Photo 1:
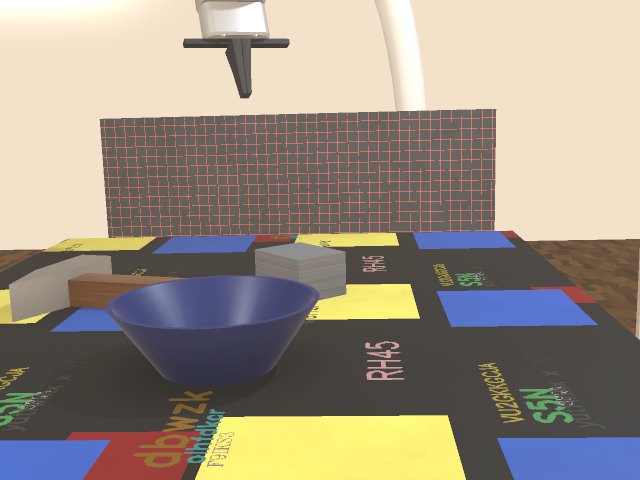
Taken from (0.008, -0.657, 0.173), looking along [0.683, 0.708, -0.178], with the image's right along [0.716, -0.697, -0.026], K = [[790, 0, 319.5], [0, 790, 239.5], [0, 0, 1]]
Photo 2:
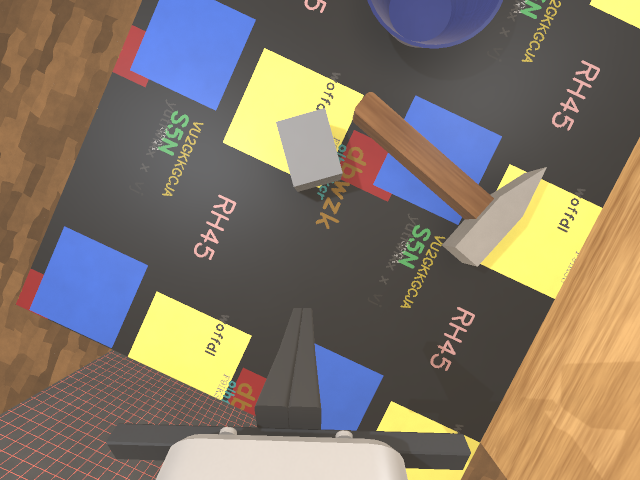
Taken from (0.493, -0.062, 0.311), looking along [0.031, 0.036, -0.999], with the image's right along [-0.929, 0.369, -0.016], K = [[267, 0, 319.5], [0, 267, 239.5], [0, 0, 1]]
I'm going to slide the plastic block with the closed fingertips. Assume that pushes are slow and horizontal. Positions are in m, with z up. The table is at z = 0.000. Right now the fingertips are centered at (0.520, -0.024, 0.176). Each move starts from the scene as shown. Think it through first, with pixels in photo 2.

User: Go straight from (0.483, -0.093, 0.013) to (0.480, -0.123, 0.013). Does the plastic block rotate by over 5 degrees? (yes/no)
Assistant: Center of mass: (310, 152)
Path: (322, 198) to (315, 172)
Looking along the push, its line passes 0.001 m left of the center of mass.
That leaves almost no lever to turn it.
Answer: no

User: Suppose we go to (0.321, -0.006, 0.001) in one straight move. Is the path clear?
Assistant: Path of the gripper's tip: (303, 316) to (481, 218)
Height above the table: 0.176 m to 0.001 m
After 0.218 m, a finger hits the hammer at (468, 232).
Answer: No

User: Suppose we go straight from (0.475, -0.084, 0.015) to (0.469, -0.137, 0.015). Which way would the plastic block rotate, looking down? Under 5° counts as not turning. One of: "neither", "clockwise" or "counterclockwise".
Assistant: Center of mass: (310, 152)
Path: (332, 203) to (319, 156)
Looking along the push, its line passes 0.009 m right of the center of mass.
Pushing on the right turns it counterclockwise.
Answer: counterclockwise

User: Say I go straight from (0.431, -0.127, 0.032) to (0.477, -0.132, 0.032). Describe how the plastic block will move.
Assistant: Center of mass: (310, 152)
Path: (356, 146) to (313, 159)
Looking along the push, its line passes 0.011 m left of the center of mass.
Pushing on the left turns it clockwise.
Answer: It slides, and turns clockwise by about 30° (seen from above).

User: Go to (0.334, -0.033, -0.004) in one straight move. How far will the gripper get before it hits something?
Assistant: Path of the gripper's tip: (303, 316) to (459, 200)
Height above the table: 0.176 m to -0.004 m
After 0.227 m, a finger hits the hammer at (456, 202).
Answer: About 0.227 m
